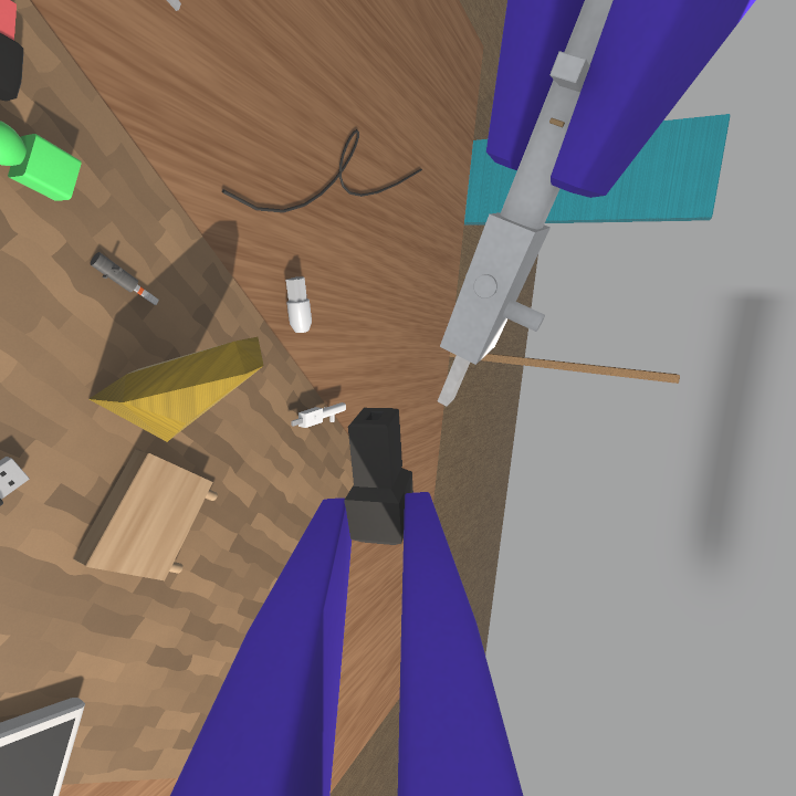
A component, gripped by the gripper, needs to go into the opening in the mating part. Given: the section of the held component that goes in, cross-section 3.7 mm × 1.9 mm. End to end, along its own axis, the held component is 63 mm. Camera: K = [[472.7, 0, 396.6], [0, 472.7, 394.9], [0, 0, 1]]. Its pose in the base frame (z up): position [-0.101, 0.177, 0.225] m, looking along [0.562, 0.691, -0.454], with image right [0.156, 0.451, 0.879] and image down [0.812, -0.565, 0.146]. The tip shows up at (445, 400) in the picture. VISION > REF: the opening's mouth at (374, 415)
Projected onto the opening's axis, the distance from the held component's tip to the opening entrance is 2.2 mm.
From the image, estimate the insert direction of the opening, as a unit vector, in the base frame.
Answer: [0.96, -0.29, 0.05]
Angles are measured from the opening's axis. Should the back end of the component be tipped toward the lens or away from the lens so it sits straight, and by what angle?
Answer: Away from the lens, 14°
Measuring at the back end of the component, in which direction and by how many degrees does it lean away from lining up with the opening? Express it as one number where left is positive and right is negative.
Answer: -20°
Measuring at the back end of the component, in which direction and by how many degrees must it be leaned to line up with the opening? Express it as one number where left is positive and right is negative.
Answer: +20°
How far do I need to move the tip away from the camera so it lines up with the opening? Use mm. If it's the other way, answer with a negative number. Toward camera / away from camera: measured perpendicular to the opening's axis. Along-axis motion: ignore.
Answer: 0.1
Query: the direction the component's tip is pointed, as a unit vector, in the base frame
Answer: [0.90, -0.24, -0.37]
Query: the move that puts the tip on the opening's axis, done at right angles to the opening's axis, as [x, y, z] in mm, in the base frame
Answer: [-1.2, -5.8, -11.3]
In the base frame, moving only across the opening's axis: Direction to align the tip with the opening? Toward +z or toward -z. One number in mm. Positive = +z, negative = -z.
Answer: -11.3
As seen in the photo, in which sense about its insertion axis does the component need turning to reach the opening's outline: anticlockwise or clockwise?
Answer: anticlockwise
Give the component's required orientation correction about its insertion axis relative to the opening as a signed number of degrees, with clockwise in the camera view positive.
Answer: -14°
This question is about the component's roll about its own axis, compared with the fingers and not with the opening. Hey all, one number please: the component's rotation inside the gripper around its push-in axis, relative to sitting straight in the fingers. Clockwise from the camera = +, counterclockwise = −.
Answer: -21°
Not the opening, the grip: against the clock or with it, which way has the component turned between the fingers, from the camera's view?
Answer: against
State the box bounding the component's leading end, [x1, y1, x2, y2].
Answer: [437, 394, 454, 406]
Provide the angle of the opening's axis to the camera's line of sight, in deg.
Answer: 69°
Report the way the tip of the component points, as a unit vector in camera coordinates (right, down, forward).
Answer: [-0.29, 0.81, 0.51]
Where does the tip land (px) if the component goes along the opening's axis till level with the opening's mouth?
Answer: (446, 411)
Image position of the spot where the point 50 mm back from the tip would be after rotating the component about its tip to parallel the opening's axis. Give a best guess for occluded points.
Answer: (436, 68)
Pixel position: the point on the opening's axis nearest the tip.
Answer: (373, 404)
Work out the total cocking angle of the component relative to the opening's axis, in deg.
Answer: 24°
